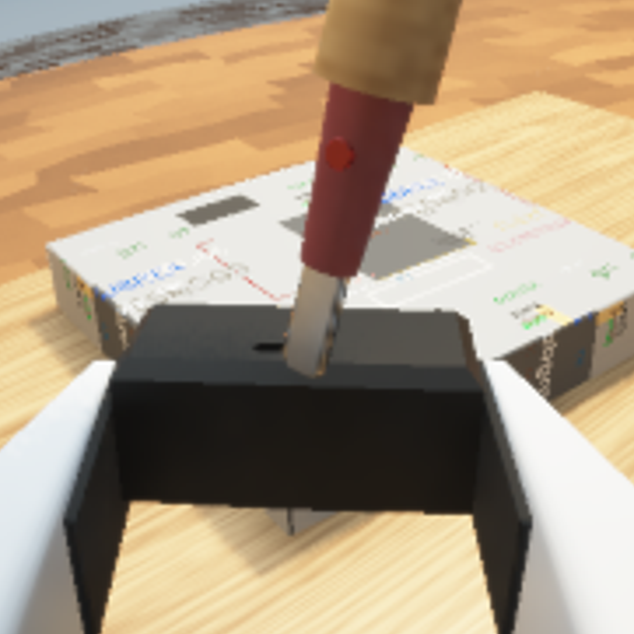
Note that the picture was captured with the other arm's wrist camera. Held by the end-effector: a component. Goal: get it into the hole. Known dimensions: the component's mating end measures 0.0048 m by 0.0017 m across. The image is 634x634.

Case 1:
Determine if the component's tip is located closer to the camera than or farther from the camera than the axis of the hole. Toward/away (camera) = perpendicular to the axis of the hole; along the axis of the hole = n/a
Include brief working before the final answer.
Tip at [301, 369], hole at [277, 348]
Gap along the axis ≈ 0.9 mm
Pushed straight in, it lands at [301, 377]
Its miss has a component of 29.8 px closer to the camera
Scale that way ≈ 4.45 px/mm
Offset = 29.8 / 4.45 = 6.7 mm
Answer: Closer
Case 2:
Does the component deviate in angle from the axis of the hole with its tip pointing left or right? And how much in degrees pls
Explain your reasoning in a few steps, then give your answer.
Tip at [301, 369]
30 mm back along its center line: [382, 52]
If it were straight, that would be at [302, 42]
The difference has a component of 79.3 px right
At about 12.03 px/mm, that's 79.3 / 12.03 = 6.6 mm
Its rear end leans asin(6.6 / 30) = 13° that way, so its tip points left
Answer: 13° left
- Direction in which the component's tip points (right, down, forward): [-0.22, 0.89, 0.41]
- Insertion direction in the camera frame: [0.00, 0.91, 0.41]
